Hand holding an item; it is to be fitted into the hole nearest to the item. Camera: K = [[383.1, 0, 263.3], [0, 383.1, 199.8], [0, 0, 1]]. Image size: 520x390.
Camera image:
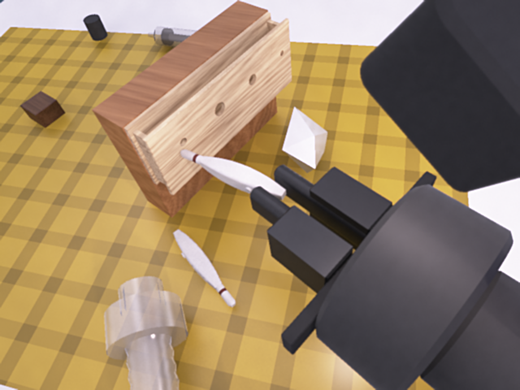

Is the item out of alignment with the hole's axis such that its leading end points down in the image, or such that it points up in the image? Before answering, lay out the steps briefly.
Leading end at (181, 152)
50 mm back along its center line: (255, 182)
If it were straight, that would be at (248, 191)
The difference has a component of 10.7 px up in the image
At about 1.89 px/mm, that's 10.7 / 1.89 = 5.7 mm
Its back end leans asin(5.7 / 50) = 7° that way, so its leading end points down in the image
So: Down
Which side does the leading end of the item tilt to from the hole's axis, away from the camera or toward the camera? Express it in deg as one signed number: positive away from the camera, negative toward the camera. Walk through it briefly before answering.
If it were straight, the item would be seen about 52° from end-on
It's seen about 55° from end-on
Its back end leans 55 - 52 = 3° away from the camera, so its leading end points toward the camera
So: -3
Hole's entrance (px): (183, 142)
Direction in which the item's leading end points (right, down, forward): [-0.86, -0.37, 0.36]
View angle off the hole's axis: 51°
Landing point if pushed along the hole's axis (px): (179, 151)
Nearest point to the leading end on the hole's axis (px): (185, 143)
